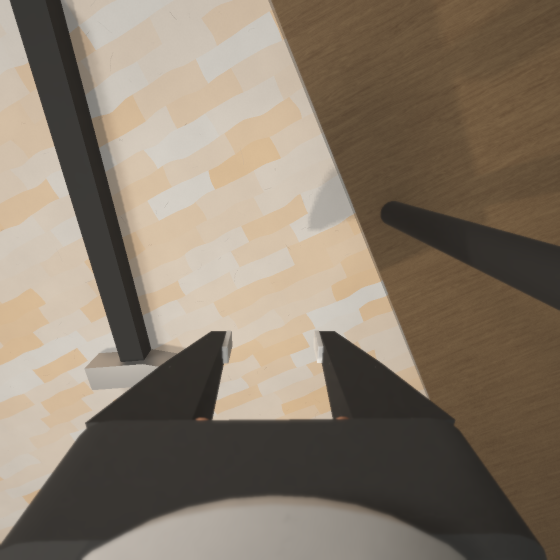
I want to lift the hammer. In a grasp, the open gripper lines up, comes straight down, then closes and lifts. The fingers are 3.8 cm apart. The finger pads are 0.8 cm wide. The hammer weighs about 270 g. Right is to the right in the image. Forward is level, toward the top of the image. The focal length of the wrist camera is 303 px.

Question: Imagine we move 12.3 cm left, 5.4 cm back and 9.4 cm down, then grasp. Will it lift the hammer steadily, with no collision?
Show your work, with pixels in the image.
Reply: Open fingertips: [98, 336] and [145, 336]
Their height above the table: 0.8 cm
Way in: clear.
The fingers overlap it by 0.7 cm from their tips.
Width at the pads: 2.0 cm
Once gripped, the pads press on it about 5° from head-on.
Weight: about 270 g
Center of mass: [129, 346], 0.8 cm horizontally from the middle of where it's gripped
The pads can hold that.
Answer: Yes.
